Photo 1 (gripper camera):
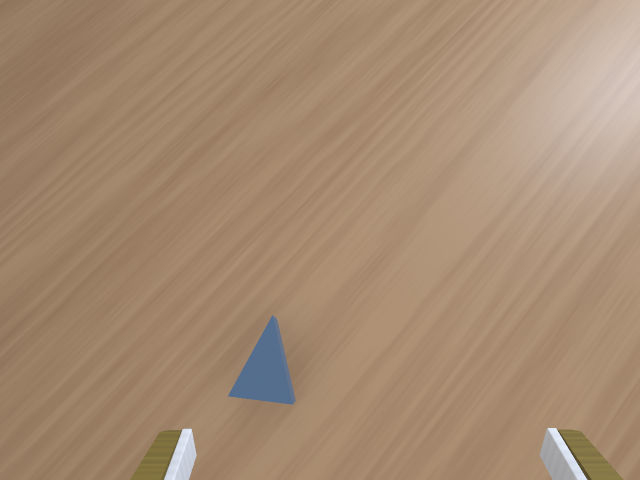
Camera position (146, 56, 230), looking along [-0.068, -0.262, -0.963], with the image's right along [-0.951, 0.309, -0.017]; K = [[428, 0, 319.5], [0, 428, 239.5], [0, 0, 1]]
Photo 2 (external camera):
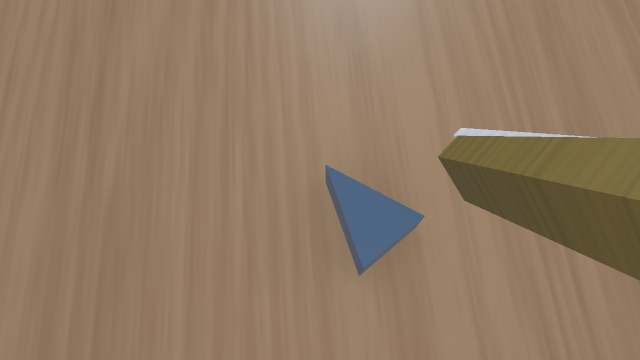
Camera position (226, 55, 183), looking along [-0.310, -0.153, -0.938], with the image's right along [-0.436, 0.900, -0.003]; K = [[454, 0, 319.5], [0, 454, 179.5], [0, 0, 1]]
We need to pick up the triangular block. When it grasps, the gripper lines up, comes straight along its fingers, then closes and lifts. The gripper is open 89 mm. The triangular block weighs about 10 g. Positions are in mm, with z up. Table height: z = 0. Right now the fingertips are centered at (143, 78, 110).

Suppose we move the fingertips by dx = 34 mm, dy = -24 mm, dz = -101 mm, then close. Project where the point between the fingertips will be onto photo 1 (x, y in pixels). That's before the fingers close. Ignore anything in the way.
(267, 376)

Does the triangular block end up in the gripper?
Yes.

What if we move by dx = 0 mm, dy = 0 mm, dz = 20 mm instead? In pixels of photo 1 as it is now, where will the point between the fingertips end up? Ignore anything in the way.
(375, 458)

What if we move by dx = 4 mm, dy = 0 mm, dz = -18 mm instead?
(350, 434)

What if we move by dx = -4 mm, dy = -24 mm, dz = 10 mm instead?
(353, 344)

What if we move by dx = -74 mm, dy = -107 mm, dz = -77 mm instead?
(420, 145)

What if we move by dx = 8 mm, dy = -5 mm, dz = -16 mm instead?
(332, 422)

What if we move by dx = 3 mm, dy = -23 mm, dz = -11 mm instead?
(328, 358)

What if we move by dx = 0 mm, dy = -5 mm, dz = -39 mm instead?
(352, 406)
